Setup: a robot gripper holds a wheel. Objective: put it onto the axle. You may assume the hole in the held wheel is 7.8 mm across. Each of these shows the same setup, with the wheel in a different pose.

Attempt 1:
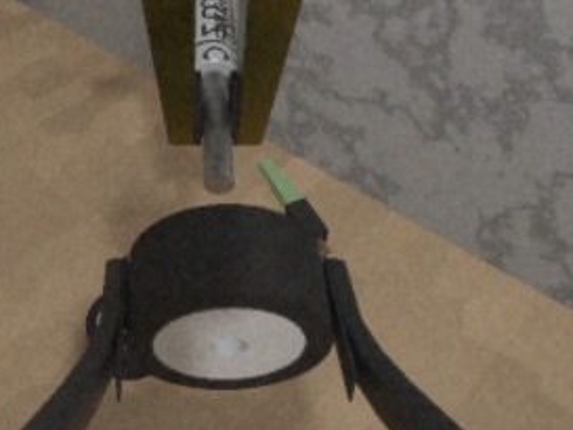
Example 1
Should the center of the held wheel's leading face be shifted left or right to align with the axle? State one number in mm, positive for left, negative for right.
0
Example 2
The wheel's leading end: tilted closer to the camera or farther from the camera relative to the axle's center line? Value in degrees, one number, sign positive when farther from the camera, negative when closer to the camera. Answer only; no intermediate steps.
0
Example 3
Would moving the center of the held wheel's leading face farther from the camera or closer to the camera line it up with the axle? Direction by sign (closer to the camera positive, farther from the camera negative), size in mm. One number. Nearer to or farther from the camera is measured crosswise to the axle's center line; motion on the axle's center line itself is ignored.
0

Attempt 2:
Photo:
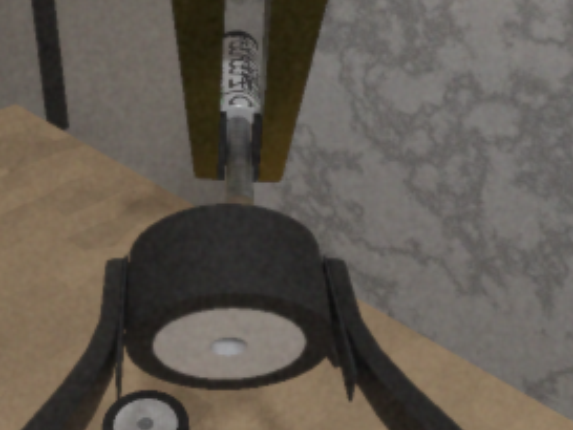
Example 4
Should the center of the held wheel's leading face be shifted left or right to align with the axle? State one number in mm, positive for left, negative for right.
-4
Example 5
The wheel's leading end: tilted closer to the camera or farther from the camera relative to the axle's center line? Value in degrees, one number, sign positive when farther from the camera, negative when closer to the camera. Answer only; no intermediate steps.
-13
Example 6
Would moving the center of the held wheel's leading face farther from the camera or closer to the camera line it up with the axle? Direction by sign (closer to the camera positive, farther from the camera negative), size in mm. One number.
-8

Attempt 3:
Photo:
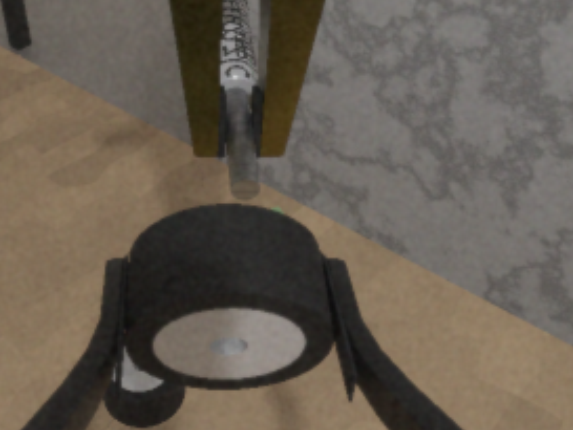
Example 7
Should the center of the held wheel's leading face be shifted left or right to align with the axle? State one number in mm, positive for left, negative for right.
-7
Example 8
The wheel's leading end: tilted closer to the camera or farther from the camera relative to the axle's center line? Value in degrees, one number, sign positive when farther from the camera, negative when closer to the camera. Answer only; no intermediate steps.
-6
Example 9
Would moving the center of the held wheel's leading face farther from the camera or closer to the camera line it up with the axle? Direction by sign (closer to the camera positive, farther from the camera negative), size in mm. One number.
-5

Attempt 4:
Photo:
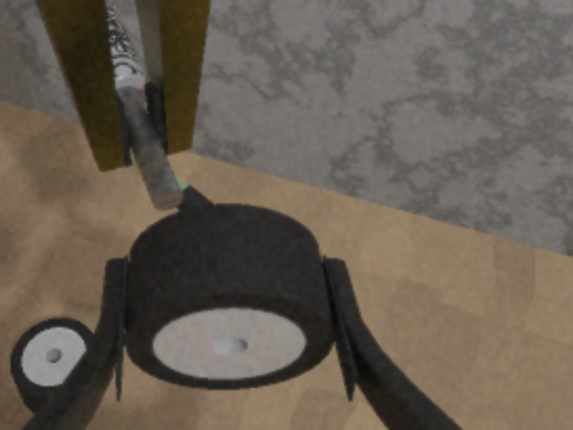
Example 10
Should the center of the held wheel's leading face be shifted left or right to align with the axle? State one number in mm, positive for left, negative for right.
+6
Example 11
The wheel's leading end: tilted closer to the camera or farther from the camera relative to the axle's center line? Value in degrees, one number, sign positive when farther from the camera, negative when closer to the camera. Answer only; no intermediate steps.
+5
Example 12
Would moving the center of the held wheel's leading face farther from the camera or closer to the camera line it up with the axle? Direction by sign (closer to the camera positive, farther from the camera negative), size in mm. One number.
+2
